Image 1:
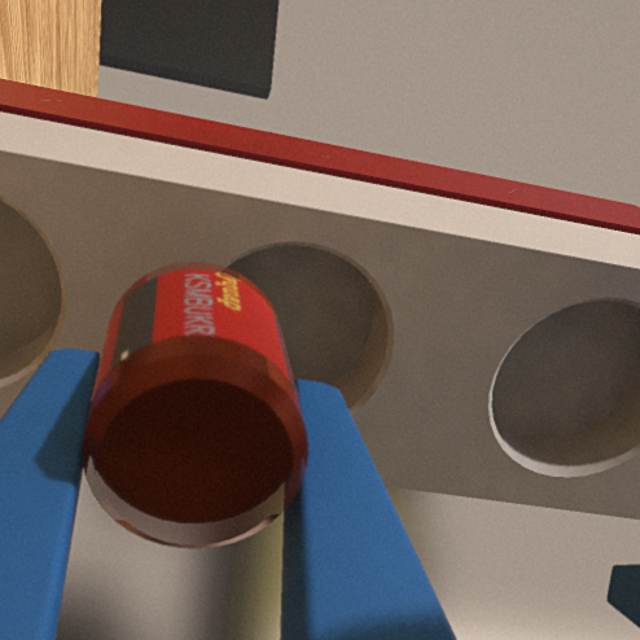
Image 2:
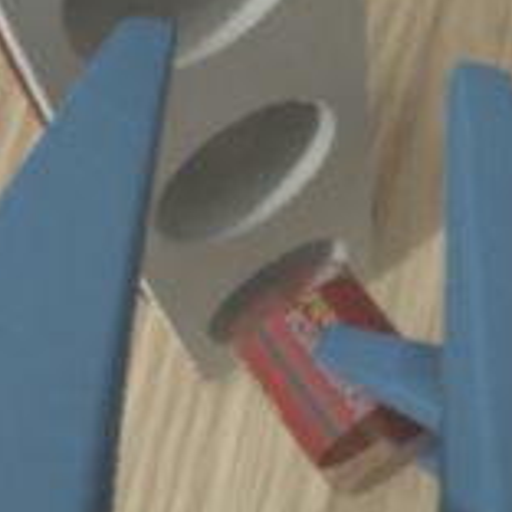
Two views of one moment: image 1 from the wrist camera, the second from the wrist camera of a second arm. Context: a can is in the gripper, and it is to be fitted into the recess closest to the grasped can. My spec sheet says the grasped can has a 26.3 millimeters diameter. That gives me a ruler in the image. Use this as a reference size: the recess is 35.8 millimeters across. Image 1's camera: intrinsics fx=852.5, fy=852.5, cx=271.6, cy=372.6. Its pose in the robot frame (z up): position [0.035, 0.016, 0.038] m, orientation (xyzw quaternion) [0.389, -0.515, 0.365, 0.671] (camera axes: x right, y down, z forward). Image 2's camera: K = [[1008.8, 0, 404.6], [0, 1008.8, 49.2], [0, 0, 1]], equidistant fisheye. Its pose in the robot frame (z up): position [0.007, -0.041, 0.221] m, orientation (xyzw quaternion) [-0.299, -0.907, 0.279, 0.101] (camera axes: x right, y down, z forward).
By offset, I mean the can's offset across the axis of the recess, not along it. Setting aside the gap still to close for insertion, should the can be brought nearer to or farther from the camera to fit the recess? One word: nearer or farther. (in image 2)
nearer

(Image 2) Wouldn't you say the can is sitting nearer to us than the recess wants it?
No
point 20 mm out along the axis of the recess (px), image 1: (302, 396)
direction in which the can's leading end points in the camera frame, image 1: [-0.09, -0.43, 0.90]
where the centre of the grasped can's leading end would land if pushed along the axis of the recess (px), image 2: (235, 233)
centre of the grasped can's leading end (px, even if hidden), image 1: (194, 340)
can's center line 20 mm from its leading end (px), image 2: (347, 385)
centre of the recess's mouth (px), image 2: (246, 177)
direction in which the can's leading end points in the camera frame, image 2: [-0.60, -0.66, 0.45]
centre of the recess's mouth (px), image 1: (288, 345)
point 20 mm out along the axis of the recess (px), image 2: (311, 263)
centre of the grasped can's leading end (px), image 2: (283, 300)
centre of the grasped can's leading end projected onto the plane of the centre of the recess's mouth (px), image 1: (193, 302)
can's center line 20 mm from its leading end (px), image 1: (195, 400)
